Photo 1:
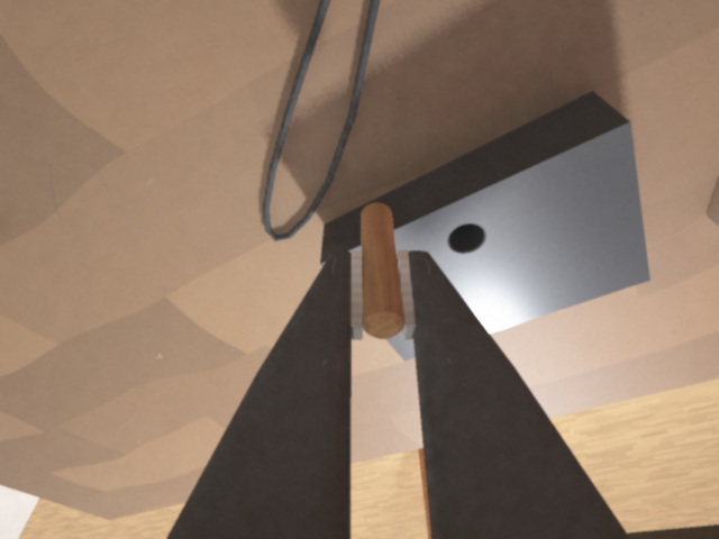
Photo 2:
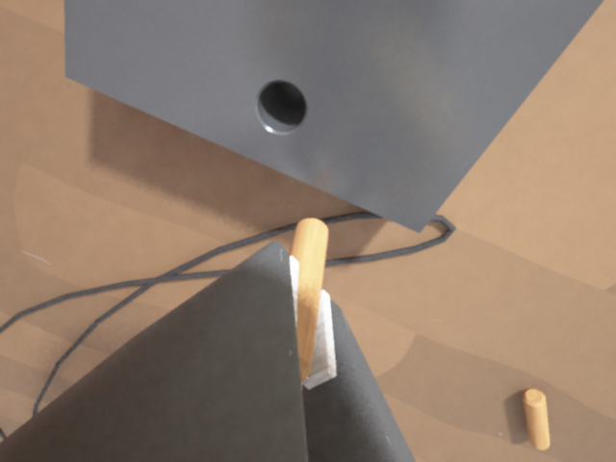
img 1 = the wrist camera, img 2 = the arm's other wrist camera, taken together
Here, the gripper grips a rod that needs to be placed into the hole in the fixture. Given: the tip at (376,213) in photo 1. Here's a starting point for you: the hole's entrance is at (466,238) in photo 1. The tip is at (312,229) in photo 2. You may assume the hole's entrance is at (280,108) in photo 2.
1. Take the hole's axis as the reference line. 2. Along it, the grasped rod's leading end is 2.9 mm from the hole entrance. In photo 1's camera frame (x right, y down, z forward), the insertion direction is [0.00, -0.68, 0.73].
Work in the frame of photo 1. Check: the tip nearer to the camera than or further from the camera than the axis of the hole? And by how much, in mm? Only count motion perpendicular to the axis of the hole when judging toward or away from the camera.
17.2 mm nearer
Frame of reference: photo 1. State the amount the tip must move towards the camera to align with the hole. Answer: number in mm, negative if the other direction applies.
-17.2
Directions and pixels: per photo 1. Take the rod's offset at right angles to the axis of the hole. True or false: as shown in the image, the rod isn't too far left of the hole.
False
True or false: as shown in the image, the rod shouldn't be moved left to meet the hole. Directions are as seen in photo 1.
True
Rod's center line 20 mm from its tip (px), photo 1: (379,264)
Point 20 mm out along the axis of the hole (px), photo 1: (482,289)
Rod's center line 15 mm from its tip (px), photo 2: (304,270)
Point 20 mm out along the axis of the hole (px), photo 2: (257,144)
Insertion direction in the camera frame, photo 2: [0.12, -0.58, 0.81]
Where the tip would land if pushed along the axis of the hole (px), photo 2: (313,223)
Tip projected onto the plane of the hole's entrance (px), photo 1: (375,207)
